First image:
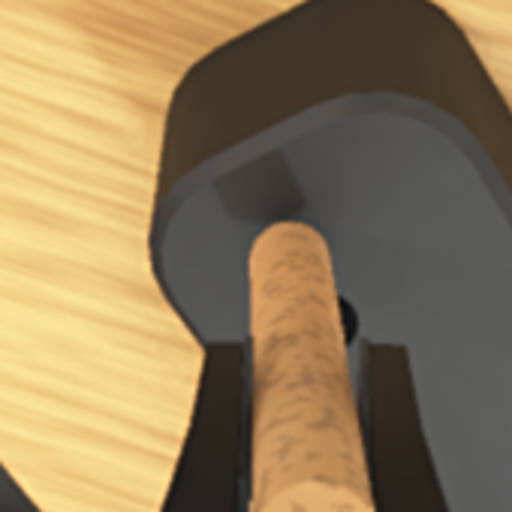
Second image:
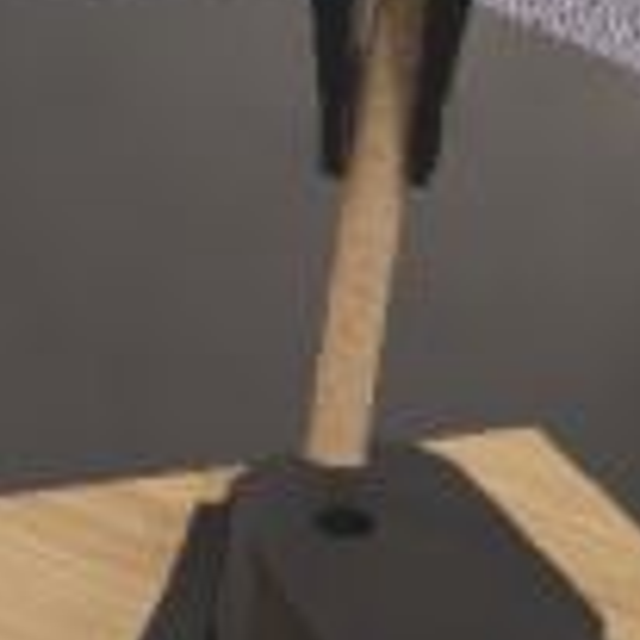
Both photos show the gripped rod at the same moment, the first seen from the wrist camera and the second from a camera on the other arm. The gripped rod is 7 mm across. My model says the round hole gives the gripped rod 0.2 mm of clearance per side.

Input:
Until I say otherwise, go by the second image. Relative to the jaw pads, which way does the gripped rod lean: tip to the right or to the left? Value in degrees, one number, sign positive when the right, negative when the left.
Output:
-2

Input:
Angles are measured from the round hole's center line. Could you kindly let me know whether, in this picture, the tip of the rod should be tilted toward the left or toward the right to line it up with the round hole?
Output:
The tip should be tilted toward the right.

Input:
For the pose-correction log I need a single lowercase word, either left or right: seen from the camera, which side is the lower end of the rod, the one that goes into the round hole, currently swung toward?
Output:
left

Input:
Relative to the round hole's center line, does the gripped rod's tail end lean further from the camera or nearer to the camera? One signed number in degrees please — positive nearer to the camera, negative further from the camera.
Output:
-18

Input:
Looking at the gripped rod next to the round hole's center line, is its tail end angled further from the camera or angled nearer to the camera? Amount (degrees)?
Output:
Further, 18°

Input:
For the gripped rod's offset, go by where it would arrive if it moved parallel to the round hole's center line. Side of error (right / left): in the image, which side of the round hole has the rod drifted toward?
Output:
Left

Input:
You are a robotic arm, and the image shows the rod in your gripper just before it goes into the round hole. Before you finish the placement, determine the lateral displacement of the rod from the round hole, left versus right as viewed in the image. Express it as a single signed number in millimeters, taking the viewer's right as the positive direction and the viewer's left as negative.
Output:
-1.7 mm

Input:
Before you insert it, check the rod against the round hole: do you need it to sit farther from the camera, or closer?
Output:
Closer
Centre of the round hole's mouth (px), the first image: (318, 324)
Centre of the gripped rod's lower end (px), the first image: (289, 260)
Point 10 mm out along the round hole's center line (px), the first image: (319, 390)
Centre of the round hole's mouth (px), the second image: (343, 522)
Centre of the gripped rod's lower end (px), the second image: (334, 460)
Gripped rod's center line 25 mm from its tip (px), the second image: (363, 261)
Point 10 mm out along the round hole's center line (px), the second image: (349, 449)
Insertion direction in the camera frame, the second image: [-0.10, 0.92, 0.38]
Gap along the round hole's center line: 3.2 mm
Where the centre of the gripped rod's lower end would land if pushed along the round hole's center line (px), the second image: (332, 483)
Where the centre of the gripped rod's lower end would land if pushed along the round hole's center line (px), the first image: (290, 240)

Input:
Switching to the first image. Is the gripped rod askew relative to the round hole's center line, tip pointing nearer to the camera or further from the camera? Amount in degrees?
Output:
Further, 18°

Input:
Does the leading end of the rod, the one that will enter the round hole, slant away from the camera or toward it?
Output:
away

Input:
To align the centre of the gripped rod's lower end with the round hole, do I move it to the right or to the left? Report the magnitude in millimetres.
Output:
Right, 2.7 mm
